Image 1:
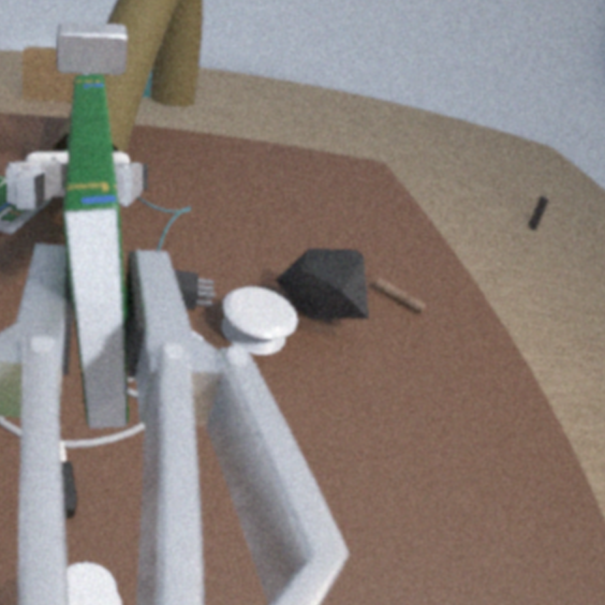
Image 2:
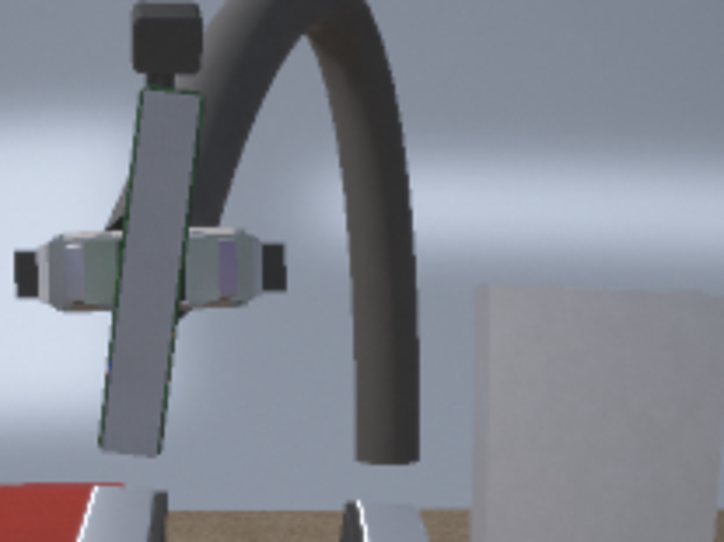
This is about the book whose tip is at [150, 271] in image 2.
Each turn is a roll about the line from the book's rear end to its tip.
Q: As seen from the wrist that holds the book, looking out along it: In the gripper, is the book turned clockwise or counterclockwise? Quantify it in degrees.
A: 8° counterclockwise
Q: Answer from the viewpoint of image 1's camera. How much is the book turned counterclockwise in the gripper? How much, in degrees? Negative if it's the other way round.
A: 8
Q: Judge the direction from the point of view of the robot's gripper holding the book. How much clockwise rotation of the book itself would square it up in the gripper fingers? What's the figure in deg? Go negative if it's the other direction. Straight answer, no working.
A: 8
